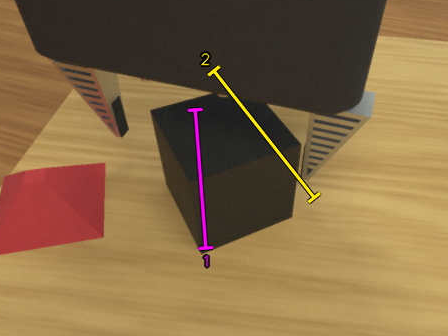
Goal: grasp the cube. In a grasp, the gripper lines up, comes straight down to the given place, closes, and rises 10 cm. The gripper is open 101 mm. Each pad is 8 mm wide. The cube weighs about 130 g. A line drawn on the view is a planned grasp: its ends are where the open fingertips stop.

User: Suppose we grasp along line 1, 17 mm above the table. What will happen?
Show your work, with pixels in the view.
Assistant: Open fingertips: (195, 109) and (205, 247)
Way in: clear.
The fingers overlap it by 34 mm from their tips.
Width at the pads: 53 mm
Once gripped, the pads press on it about 5° from head-on.
Weight: about 130 g
Center of mass: (225, 167), 15 mm horizontally from the middle of where it's gripped
The pads can hold that.
Answer: It's held firmly, and lifts cleanly.
